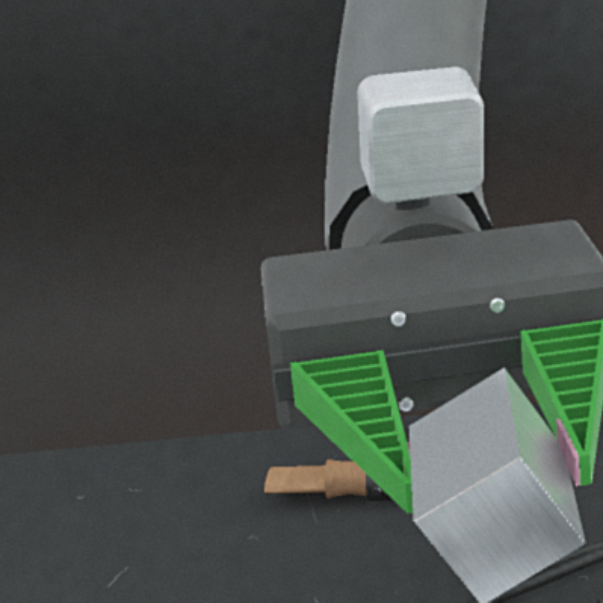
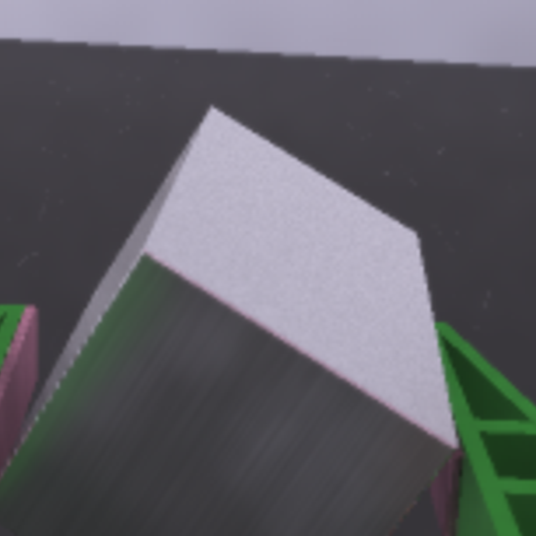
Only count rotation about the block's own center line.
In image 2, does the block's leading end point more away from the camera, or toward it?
Away

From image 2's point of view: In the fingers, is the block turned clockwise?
Yes

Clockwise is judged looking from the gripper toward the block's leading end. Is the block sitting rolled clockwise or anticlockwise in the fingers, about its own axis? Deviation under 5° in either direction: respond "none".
Clockwise

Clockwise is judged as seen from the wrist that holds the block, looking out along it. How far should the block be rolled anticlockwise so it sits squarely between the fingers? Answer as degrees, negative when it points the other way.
30

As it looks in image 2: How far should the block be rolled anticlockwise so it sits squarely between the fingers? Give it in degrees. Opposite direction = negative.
30
